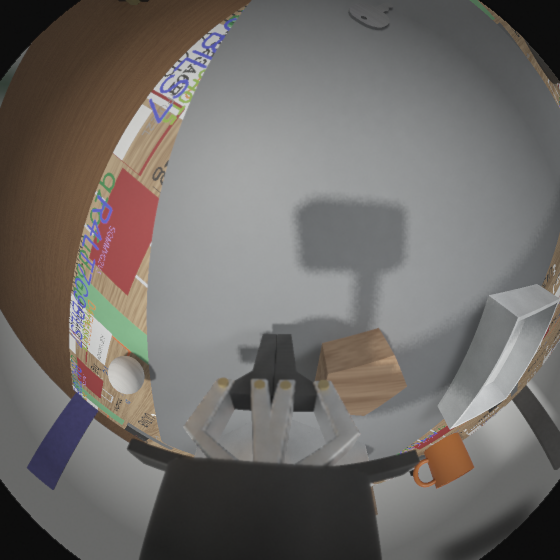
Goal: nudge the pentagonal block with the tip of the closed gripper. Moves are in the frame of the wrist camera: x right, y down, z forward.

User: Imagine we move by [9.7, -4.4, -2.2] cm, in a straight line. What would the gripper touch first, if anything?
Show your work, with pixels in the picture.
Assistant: Path of the gripper's tip: [277, 342] to [449, 264]
Height above the table: 1.6 cm to 1.6 cm
Nothing is in the way.
Answer: Nothing
